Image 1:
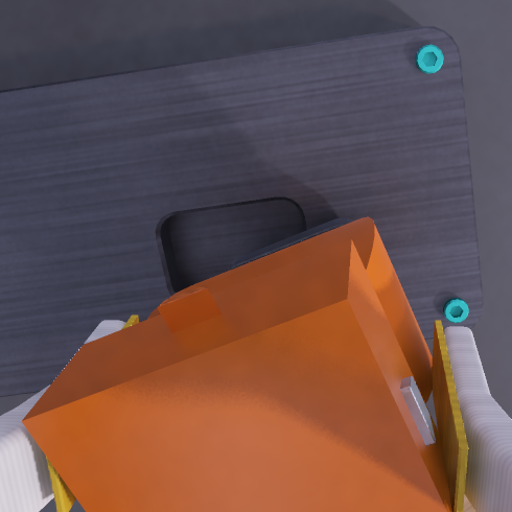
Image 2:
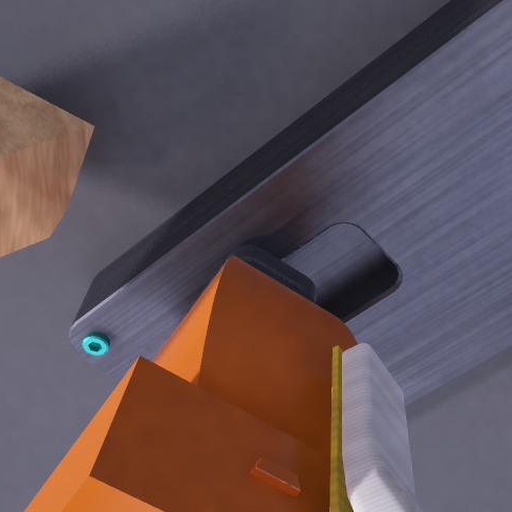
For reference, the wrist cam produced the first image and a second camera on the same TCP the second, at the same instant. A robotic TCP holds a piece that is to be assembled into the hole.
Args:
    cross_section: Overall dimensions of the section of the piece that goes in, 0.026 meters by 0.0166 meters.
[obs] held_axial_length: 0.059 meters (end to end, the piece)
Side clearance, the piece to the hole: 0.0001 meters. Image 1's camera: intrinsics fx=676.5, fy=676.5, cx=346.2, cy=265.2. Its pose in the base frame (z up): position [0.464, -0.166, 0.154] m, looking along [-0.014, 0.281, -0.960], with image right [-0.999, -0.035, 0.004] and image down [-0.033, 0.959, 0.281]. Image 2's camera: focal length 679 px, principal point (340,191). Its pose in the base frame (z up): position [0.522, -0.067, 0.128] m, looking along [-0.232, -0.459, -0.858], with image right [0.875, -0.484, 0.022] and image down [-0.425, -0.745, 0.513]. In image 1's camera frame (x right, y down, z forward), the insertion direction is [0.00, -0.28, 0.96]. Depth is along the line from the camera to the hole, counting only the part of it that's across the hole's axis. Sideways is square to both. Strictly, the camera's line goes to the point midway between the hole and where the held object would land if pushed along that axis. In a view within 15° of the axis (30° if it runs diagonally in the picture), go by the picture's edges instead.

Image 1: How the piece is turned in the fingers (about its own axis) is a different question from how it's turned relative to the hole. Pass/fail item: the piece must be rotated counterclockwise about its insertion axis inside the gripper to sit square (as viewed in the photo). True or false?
False

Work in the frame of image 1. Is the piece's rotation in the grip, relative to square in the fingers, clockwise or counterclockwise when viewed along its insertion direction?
Counterclockwise

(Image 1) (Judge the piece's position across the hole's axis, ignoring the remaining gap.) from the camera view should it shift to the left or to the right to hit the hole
to the left

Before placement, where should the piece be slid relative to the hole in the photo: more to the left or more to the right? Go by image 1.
It should be slid more to the left.

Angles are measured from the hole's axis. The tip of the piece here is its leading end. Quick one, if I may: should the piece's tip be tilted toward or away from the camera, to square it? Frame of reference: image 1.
Away

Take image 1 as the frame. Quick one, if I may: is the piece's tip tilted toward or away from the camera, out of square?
Toward

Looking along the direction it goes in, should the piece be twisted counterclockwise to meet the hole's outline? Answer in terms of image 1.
No.

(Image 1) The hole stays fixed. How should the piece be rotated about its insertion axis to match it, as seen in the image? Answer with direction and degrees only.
clockwise 15 degrees
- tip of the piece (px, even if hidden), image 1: (306,275)
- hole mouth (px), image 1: (235,252)
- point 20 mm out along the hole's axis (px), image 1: (215,286)
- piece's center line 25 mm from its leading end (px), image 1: (292,340)
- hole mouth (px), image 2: (319,288)
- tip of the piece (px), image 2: (244,310)
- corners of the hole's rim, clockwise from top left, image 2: (231,297), (347,217), (407,279), (294,351)
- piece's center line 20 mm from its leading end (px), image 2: (226,387)
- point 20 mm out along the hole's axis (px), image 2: (318,373)
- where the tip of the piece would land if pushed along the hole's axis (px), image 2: (244,304)
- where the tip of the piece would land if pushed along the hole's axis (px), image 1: (307,272)

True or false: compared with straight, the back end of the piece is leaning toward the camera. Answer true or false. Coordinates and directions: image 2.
true

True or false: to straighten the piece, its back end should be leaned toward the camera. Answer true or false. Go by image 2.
false

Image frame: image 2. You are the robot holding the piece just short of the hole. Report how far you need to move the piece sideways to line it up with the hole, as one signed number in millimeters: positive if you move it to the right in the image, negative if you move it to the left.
+13 mm

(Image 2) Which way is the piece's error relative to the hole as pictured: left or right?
Left
